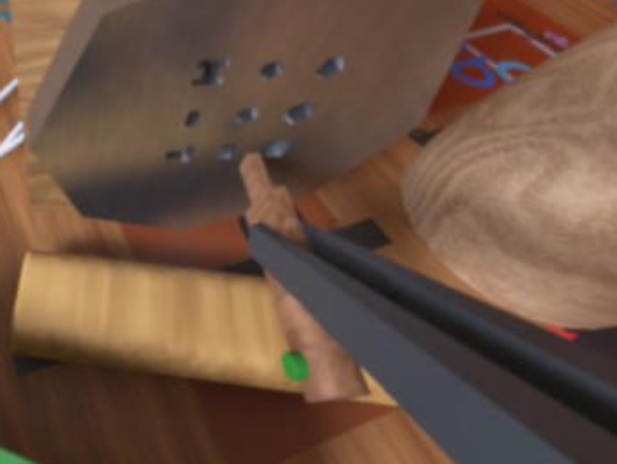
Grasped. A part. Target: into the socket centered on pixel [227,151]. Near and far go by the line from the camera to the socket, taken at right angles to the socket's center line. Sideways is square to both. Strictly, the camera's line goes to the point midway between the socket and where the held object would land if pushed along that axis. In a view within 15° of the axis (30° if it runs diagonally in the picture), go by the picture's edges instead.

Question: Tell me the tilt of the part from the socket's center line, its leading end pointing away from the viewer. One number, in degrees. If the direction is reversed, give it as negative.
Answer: 0
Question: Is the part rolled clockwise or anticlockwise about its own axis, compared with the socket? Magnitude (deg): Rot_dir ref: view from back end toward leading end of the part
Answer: Unclear from this view: somewhere between 12° clockwise and 20° anticlockwise. I'd look again from closer, or from another side.
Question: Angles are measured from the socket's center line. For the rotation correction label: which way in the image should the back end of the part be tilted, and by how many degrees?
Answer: Right, 2°
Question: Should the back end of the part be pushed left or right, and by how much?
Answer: Right, 2°
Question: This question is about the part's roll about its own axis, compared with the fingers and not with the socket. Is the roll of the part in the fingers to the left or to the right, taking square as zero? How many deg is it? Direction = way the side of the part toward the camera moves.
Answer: Can't tell exactly from this view: probably between 10° left and 22° right. I'd look again from closer, or from another side.
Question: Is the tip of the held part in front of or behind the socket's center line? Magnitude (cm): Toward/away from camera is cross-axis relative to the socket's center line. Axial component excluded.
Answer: in front, 0.27 cm
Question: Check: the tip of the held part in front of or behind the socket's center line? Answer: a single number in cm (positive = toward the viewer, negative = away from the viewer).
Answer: 0.27
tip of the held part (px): (248, 160)
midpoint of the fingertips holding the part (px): (272, 234)
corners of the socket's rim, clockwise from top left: (224, 144), (237, 143), (229, 158), (217, 159)
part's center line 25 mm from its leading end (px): (277, 237)
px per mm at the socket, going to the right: 3.4
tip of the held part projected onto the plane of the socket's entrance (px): (240, 141)
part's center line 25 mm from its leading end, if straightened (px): (281, 236)
